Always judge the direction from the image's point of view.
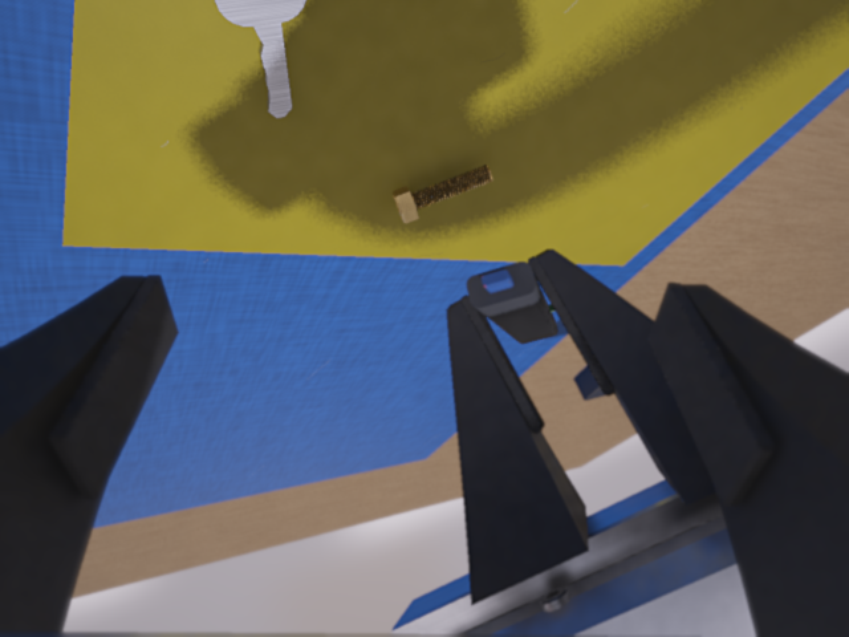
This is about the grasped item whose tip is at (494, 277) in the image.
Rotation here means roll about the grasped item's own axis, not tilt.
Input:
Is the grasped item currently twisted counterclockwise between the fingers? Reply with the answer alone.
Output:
no

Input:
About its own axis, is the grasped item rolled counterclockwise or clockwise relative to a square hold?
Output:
clockwise
